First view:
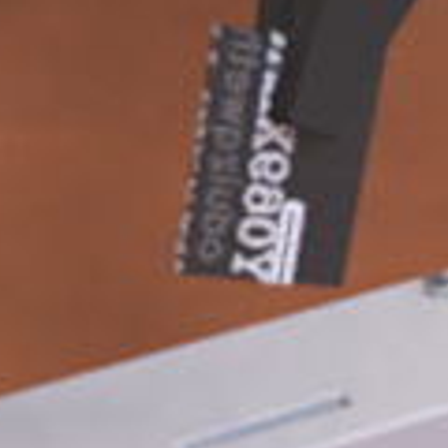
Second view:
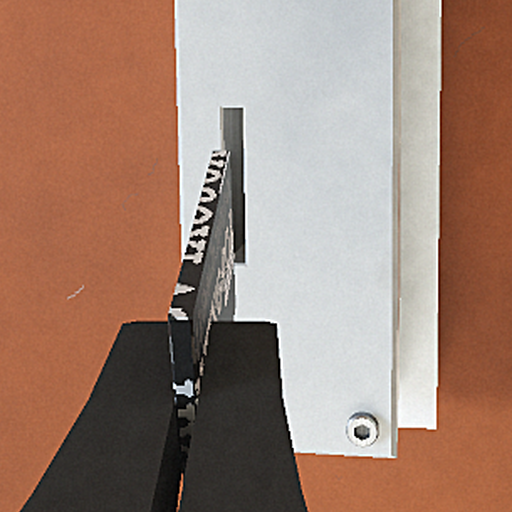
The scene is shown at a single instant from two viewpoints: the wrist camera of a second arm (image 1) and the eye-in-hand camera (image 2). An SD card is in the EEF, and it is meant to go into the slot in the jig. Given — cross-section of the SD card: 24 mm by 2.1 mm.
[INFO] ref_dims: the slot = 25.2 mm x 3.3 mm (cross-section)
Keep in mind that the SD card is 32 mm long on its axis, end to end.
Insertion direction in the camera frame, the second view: [0.11, -0.11, 0.99]
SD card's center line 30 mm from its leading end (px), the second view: (191, 406)
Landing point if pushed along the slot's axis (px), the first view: (270, 405)
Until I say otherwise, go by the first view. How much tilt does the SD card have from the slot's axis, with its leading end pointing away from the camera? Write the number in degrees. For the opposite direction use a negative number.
-15
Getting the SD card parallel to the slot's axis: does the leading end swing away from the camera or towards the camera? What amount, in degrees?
Away, 15°
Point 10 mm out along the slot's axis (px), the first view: (261, 360)
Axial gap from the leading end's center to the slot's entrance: 20 mm
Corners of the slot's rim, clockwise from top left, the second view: (222, 108), (242, 108), (245, 264), (225, 263)
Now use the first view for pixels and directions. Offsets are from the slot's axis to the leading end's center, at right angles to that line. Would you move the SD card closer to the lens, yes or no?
Yes
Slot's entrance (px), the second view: (233, 186)
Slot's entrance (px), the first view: (266, 422)
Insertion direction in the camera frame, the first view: [0.02, 0.78, 0.63]
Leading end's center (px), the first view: (260, 280)
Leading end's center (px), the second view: (225, 231)
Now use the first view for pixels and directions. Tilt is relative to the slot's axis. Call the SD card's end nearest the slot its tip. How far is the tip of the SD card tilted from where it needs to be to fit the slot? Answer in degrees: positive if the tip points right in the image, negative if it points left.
-14°
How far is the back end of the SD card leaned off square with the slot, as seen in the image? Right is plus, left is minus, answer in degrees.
14°
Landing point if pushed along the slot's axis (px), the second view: (257, 201)
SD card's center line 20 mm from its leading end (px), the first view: (286, 131)
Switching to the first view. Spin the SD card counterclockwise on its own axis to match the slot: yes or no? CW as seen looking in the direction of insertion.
Yes
